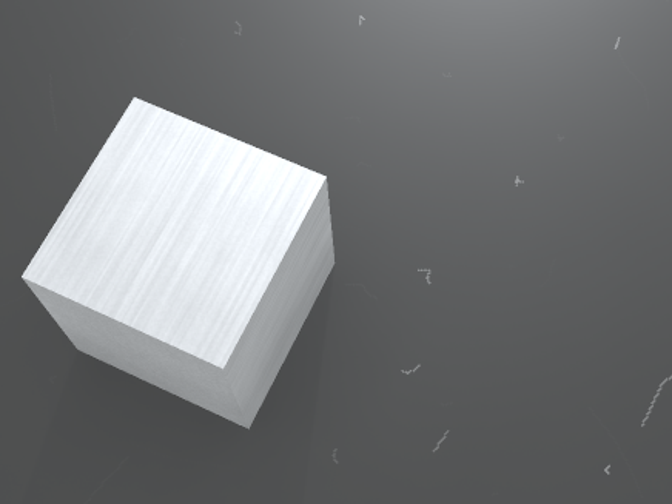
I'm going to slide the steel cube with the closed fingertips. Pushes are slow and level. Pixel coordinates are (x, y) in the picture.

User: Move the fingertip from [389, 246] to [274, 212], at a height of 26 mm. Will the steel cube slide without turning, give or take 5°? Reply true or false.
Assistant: false
